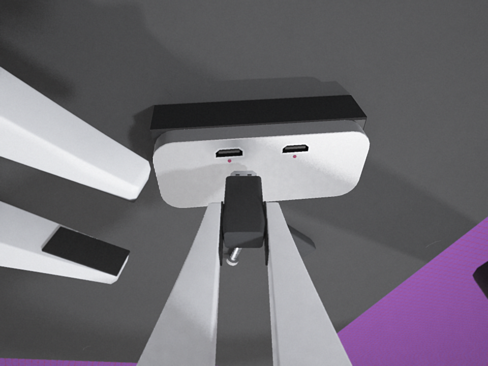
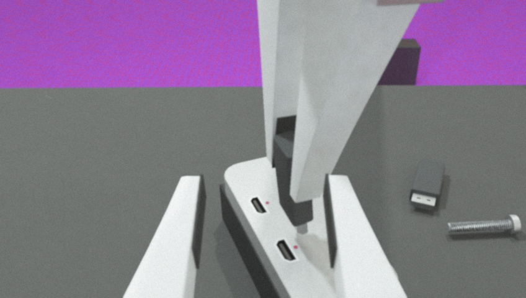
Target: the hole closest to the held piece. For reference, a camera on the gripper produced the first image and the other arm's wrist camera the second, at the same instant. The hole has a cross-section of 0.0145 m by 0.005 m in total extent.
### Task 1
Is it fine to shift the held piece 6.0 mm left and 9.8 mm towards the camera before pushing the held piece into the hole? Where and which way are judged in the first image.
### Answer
Not yet. Swing the held piece's back end 5° right and 8° away from the camera, pivoting on its leading end. Then make that move, and guide it straight in.
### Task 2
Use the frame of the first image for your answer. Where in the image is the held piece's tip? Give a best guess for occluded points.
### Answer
(243, 173)
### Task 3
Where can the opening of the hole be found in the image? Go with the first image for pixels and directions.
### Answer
(229, 152)
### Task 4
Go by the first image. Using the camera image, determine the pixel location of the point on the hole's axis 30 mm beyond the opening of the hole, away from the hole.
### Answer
(234, 191)
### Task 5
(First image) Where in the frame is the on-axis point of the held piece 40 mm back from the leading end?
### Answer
(243, 224)
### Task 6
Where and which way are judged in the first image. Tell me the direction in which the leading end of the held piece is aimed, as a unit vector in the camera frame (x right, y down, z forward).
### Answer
[0.00, -0.58, 0.82]
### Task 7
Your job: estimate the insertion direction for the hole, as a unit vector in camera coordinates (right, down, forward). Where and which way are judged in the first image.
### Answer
[-0.11, -0.67, 0.73]
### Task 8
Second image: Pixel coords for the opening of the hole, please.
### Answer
(285, 250)
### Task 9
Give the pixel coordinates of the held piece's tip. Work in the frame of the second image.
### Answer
(297, 224)
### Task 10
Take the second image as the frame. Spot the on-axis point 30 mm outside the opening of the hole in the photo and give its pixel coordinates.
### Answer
(285, 198)
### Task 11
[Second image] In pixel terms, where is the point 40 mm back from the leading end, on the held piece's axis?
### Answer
(291, 161)
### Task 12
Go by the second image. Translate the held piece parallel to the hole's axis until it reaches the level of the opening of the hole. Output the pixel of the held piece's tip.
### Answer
(297, 235)
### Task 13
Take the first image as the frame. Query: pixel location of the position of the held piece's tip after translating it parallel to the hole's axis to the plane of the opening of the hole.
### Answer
(242, 165)
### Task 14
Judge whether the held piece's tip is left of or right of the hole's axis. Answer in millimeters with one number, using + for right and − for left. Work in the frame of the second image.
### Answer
+5.5
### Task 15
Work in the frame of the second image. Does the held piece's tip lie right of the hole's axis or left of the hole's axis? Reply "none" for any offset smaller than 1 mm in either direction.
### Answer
Right
